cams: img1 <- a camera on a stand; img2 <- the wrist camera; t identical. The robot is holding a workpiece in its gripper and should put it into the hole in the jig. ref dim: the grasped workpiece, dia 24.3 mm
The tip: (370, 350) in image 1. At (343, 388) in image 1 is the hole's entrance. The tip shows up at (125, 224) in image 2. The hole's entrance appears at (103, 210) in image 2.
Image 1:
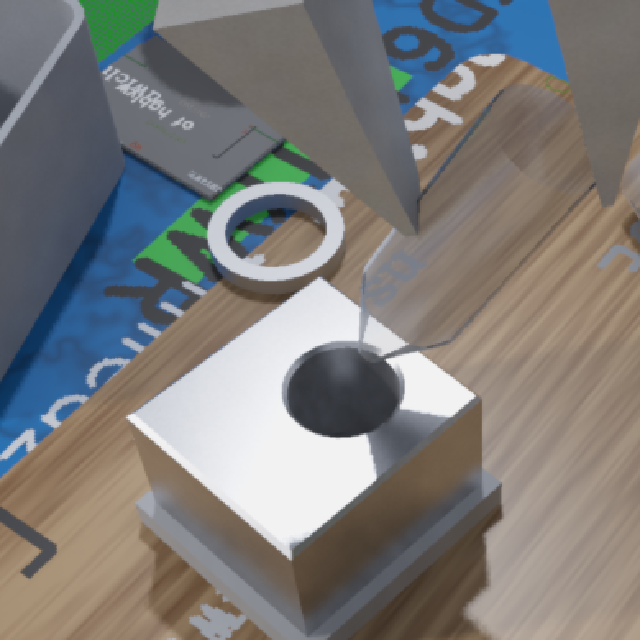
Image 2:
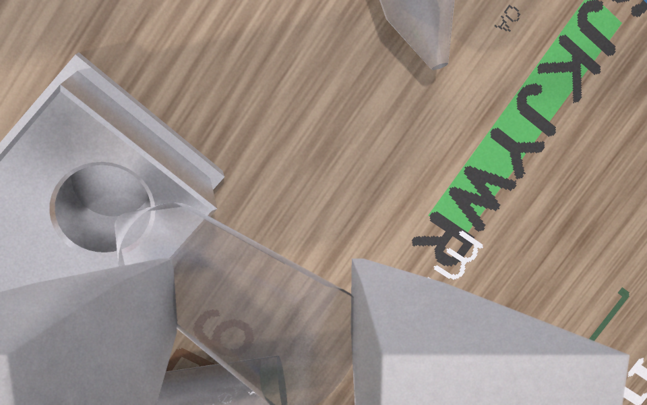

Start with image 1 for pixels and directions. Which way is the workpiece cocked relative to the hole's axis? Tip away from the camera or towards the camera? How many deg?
away, 8 degrees
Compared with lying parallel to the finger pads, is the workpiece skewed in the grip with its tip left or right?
left
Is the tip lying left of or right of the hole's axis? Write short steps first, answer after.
Tip at (370, 350), hole at (343, 388)
Gap along the axis ≈ 13.5 mm
Pushed straight in, it lands at (373, 387)
Its miss has a component of 30.1 px right
Scale that way ≈ 4.43 px/mm
Offset = 30.1 / 4.43 = 6.8 mm
Final answer: right
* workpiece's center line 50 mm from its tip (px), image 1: (479, 220)
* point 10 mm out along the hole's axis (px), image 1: (340, 360)
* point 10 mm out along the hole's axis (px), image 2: (99, 222)
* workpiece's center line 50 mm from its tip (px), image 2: (232, 295)
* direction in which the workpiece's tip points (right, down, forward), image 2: [-0.66, -0.28, 0.70]
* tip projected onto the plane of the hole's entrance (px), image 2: (128, 208)
